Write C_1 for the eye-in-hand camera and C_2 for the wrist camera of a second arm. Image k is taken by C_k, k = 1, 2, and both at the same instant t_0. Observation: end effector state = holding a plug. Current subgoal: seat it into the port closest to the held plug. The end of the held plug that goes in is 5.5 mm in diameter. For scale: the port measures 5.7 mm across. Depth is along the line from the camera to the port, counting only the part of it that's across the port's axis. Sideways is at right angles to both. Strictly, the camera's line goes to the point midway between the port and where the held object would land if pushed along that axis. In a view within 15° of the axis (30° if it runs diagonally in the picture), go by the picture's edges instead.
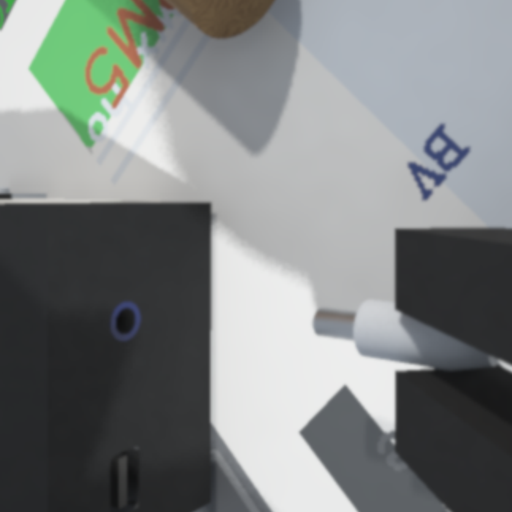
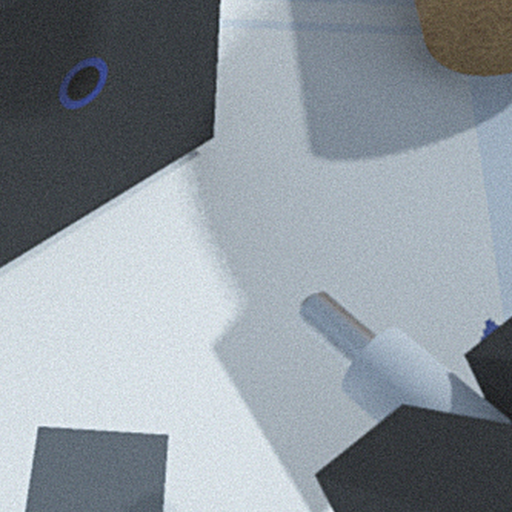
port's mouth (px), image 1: (125, 321)
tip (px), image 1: (317, 321)
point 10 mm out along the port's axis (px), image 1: (160, 326)
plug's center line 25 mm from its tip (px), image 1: (440, 337)
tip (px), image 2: (307, 305)
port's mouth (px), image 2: (83, 83)
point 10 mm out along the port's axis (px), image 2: (128, 124)
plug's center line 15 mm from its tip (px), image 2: (396, 382)
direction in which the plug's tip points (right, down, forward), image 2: [-0.62, -0.57, 0.54]
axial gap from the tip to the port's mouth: 42.2 mm
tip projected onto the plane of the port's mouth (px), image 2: (102, 118)
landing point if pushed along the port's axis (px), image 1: (155, 302)
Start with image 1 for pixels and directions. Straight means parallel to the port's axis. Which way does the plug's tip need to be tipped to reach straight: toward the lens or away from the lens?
Toward the lens, by 3°.
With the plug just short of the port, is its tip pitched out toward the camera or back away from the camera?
Back away from the camera
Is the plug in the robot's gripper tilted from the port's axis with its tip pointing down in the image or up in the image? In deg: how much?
up, 1 degree
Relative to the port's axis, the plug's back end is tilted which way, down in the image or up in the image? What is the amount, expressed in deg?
down, 1 degree
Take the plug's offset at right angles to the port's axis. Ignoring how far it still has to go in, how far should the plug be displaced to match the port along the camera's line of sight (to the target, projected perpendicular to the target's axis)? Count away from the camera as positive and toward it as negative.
-7.7 mm
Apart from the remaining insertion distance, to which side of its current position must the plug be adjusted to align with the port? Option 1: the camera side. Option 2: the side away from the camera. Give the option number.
1
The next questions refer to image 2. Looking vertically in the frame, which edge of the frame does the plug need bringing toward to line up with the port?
The top edge
